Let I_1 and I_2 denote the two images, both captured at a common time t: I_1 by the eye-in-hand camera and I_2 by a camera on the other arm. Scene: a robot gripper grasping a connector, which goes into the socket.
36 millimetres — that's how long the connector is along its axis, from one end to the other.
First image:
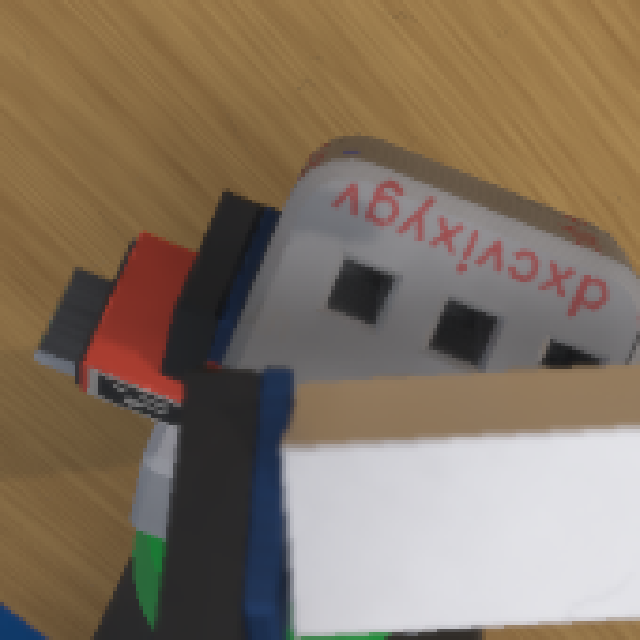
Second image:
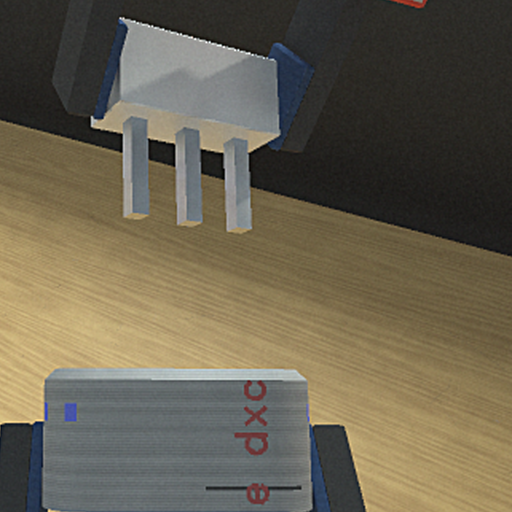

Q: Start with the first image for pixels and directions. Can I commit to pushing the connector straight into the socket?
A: No. Roll the connector 25 degrees clockwise, as seen from its rear end. Move the connector 5 mm left and 3 mm toward the bottom of the picture. Then guide it straight in.

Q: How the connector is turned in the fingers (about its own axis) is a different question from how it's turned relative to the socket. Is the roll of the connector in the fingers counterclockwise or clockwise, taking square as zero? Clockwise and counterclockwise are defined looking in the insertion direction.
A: counterclockwise
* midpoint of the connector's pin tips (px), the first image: [527, 387]
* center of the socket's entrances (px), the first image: [463, 334]
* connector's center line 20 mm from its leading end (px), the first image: [544, 454]
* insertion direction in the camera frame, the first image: [0.01, -0.10, 1.00]
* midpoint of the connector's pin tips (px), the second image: [189, 223]
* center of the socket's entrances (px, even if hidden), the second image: [176, 372]
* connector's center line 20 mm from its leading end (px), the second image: [187, 128]
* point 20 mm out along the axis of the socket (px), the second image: [175, 266]
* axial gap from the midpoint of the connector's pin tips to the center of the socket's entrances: 30 mm
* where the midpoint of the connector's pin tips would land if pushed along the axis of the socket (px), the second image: [191, 373]
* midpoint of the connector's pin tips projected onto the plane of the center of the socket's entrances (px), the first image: [509, 306]
